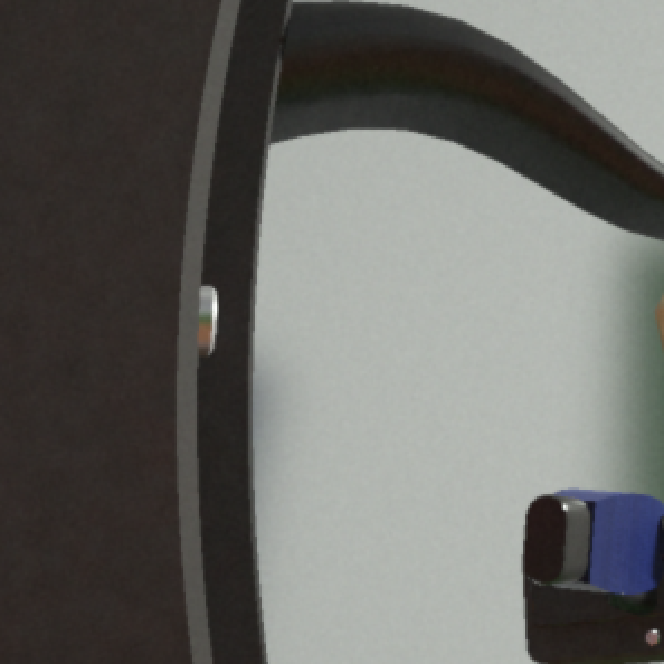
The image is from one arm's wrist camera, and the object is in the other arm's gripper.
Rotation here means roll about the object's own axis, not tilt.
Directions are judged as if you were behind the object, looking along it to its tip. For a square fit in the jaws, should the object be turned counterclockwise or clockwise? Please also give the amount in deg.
Clockwise, 11.6°
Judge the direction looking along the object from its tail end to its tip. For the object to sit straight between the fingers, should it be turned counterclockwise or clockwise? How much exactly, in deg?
Clockwise, 11.6°
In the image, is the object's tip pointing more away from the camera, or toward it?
Toward
